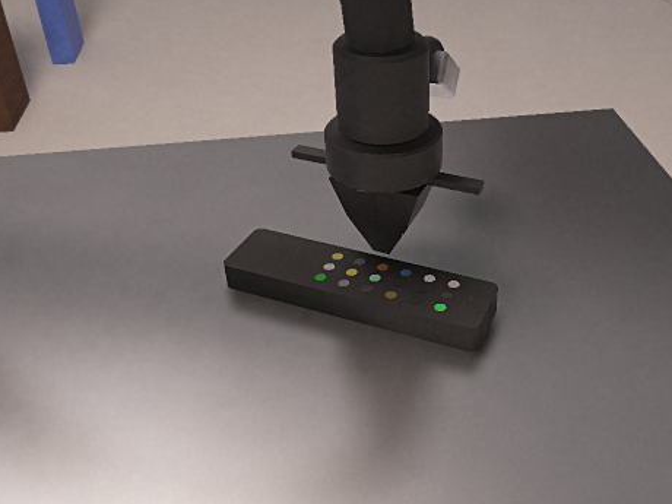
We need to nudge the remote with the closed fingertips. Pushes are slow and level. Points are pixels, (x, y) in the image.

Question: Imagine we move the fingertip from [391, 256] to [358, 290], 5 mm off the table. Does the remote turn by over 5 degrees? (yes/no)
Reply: no
